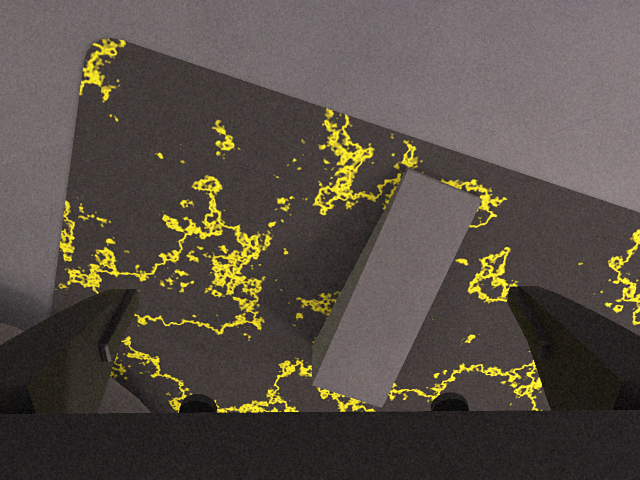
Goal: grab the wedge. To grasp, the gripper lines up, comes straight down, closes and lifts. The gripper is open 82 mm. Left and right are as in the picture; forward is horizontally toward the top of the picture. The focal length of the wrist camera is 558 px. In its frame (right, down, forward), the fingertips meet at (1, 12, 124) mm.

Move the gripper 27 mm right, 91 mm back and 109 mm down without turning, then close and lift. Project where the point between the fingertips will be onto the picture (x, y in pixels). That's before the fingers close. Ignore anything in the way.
(379, 327)

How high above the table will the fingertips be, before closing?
7 mm

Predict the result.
It's held firmly, and lifts cleanly.
